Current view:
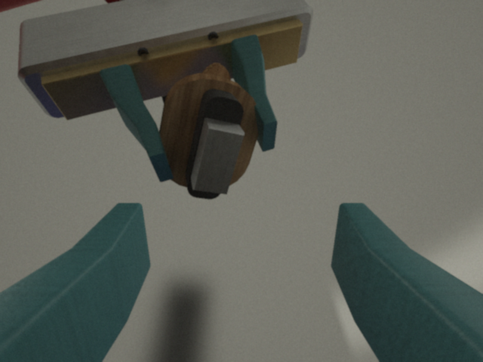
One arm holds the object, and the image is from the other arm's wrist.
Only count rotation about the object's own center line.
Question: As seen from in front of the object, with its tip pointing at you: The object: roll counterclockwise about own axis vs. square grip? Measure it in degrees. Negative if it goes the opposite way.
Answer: -26

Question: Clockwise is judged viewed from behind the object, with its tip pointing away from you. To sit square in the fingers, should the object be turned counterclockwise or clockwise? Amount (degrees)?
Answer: Clockwise, 26°
